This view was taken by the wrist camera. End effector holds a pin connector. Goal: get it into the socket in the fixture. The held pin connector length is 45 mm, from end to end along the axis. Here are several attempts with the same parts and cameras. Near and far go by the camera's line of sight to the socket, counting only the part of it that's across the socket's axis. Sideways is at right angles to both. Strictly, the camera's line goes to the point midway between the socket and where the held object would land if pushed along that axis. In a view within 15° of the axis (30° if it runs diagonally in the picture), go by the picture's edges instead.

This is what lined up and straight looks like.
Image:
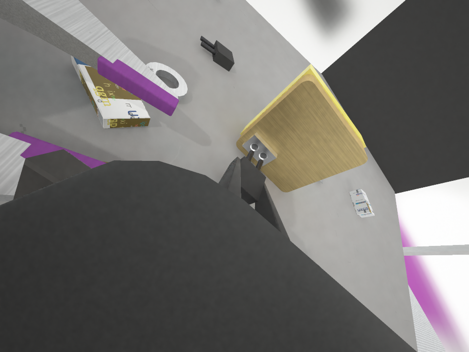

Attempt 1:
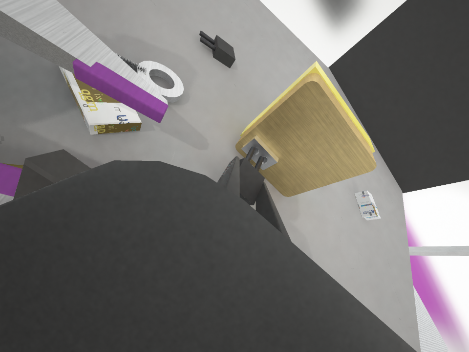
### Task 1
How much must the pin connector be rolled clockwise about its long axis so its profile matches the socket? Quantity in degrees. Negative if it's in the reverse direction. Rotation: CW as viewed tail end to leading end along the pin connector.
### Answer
-7

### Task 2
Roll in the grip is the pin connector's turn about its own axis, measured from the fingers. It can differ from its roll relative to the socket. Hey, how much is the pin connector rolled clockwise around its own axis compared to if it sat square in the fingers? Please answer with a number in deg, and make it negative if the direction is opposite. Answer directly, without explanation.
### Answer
8

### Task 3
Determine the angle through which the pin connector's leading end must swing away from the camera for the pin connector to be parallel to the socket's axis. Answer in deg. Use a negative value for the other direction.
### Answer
11

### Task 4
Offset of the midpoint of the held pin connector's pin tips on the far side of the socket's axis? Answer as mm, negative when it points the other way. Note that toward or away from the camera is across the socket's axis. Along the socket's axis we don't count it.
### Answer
-2.6

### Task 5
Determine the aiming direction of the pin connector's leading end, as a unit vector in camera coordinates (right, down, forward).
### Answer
[0.41, -0.77, 0.49]

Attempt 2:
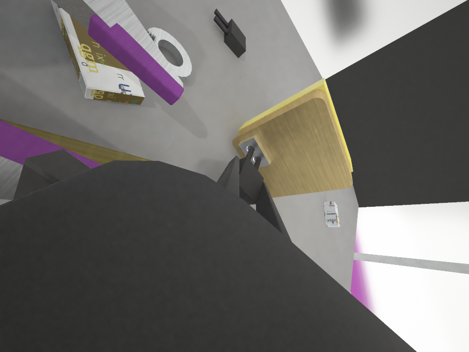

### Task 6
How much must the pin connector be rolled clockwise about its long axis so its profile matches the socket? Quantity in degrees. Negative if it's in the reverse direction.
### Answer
-1

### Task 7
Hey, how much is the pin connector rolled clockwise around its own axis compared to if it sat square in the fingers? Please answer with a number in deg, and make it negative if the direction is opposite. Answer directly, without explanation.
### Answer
14

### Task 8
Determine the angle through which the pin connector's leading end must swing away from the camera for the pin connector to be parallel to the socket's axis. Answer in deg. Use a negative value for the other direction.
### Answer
4

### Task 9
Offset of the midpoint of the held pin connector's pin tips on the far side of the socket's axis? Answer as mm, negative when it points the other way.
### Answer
-3.1

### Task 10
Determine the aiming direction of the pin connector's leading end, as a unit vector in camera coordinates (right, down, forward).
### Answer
[0.34, -0.72, 0.60]

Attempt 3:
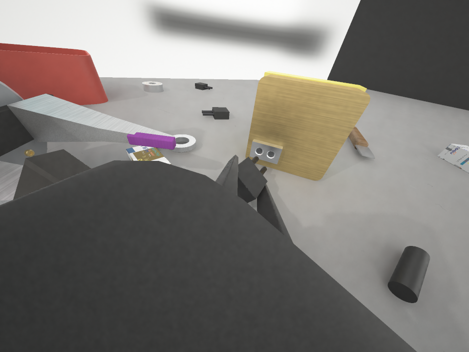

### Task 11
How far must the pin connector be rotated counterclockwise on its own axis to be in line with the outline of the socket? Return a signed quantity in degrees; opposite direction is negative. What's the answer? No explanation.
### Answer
36

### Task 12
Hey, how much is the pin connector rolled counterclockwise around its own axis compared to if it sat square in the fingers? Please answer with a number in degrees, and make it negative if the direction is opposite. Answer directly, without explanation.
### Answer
0

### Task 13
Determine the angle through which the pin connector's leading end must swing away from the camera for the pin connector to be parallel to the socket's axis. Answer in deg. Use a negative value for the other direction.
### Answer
-4

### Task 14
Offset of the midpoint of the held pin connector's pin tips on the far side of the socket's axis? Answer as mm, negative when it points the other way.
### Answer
1.8

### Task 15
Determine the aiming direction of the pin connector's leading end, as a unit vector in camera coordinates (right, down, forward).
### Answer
[0.47, -0.44, 0.76]

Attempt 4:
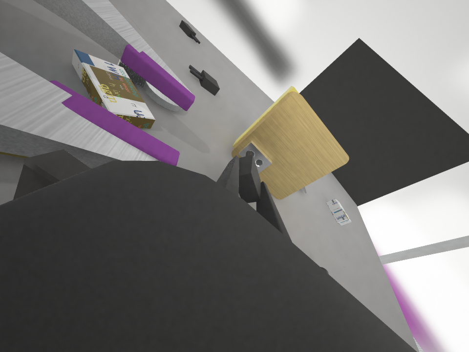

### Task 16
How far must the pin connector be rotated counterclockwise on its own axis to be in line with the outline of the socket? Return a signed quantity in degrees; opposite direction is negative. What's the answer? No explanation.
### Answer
28

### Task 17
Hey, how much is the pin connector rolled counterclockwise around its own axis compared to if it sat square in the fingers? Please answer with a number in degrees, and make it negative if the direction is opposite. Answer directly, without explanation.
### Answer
-28

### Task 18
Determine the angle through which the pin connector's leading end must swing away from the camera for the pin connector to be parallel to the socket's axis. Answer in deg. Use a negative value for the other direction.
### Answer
1

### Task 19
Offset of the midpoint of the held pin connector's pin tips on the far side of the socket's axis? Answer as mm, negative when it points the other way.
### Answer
-3.9

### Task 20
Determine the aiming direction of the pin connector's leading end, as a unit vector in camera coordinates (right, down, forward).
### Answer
[0.14, -0.56, 0.82]

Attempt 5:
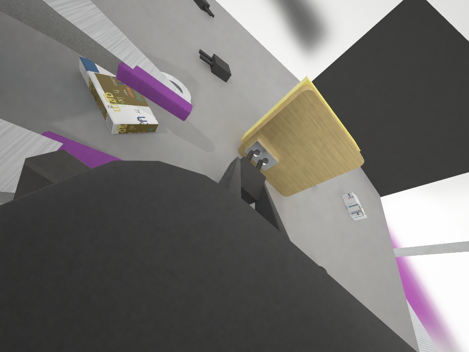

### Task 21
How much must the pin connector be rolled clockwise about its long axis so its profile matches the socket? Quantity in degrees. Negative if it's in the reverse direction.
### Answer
0

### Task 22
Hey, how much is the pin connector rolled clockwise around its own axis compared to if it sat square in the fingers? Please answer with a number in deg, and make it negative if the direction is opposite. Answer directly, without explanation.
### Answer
0

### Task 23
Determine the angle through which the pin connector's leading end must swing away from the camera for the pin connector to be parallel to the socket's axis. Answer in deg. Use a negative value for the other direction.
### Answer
4

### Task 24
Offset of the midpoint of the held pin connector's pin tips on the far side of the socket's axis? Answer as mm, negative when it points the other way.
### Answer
-4.8

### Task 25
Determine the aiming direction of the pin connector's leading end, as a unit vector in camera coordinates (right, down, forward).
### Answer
[0.36, -0.65, 0.67]
